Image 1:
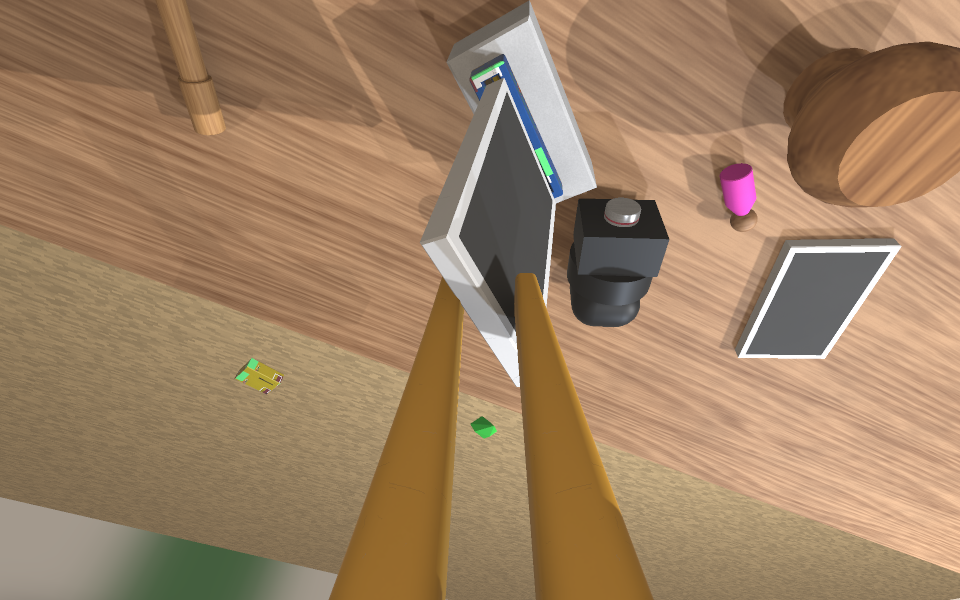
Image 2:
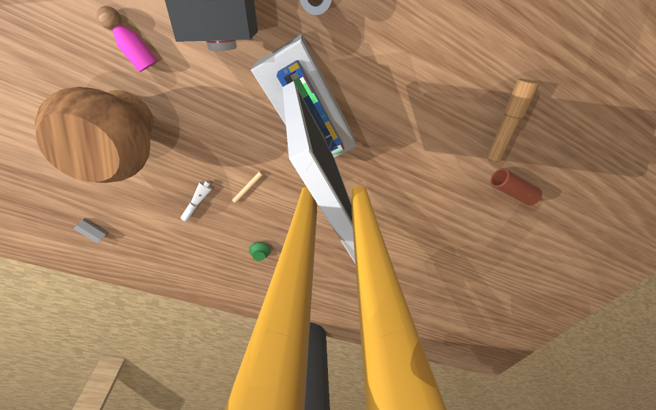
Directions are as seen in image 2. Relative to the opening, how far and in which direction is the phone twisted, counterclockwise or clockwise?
It's twisted 2° clockwise.

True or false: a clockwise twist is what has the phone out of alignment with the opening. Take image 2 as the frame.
True

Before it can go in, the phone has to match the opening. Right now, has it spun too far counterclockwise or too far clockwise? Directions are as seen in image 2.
clockwise

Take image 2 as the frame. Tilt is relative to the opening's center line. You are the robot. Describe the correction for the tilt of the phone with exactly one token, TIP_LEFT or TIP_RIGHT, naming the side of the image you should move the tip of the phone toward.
TIP_RIGHT

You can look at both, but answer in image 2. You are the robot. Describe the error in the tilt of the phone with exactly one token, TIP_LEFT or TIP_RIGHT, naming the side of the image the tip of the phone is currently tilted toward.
TIP_LEFT

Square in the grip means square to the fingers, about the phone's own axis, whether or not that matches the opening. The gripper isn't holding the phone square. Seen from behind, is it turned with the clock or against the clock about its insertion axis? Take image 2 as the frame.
It's turned against the clock.

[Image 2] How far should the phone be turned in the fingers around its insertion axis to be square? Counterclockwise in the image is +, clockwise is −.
-25°

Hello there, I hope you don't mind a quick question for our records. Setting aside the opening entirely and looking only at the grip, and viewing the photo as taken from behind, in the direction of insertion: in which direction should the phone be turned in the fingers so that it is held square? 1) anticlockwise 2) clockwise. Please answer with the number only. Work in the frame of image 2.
2

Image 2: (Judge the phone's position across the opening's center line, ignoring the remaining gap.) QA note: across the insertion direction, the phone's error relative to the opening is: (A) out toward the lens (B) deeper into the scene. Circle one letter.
B

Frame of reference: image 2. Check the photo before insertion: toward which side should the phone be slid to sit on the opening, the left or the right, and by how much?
The right, 2.1 mm

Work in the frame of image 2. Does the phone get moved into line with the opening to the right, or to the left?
right
